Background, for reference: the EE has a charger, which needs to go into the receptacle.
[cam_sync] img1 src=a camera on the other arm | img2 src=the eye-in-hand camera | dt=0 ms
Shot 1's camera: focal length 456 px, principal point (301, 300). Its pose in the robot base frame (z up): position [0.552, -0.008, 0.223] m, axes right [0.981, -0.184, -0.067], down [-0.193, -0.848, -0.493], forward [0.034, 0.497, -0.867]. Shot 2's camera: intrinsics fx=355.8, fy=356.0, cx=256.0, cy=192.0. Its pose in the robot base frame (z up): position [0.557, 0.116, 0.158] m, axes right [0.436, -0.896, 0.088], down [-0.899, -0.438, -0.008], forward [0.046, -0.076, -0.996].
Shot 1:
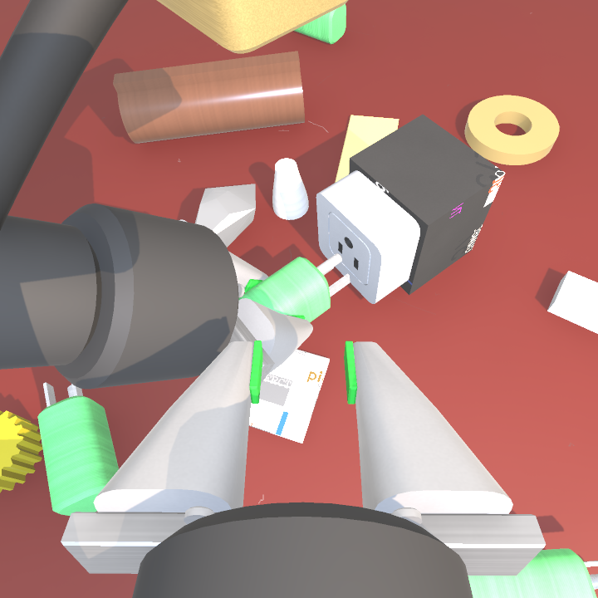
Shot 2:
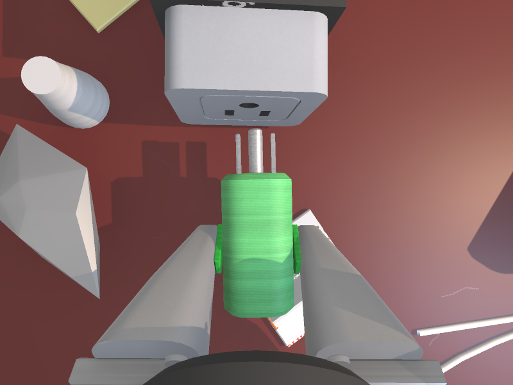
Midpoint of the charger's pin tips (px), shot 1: (340, 264)
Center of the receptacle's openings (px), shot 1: (348, 249)
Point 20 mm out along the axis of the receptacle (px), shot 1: (316, 270)
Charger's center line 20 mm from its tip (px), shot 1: (309, 286)
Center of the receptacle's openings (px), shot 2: (247, 109)
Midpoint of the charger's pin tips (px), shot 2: (255, 132)
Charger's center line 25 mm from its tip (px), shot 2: (256, 202)
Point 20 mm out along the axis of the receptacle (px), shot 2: (247, 167)
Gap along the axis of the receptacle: 0.72 cm
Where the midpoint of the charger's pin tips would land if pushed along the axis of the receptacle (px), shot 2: (255, 111)
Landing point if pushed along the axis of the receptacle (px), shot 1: (351, 256)
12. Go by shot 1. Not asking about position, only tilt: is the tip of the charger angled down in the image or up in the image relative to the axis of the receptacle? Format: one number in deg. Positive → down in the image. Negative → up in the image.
-1.5
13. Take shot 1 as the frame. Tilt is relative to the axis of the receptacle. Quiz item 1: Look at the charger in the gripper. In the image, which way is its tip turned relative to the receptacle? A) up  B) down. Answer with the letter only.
A
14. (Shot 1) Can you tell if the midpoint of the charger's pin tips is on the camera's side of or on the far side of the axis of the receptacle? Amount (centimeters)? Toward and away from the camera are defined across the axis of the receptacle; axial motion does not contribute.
0.12 cm to the far side
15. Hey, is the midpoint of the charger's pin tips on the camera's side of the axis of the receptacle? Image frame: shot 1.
No
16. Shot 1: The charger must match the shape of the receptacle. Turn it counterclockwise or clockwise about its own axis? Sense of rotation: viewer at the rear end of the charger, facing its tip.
Clockwise
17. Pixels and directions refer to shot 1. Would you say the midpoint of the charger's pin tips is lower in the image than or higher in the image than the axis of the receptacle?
Lower
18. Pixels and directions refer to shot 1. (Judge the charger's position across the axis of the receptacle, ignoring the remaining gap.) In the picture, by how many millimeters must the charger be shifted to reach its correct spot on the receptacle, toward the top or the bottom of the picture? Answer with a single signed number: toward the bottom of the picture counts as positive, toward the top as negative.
-3.8 mm
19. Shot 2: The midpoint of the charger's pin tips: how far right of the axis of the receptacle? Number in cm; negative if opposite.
+0.26
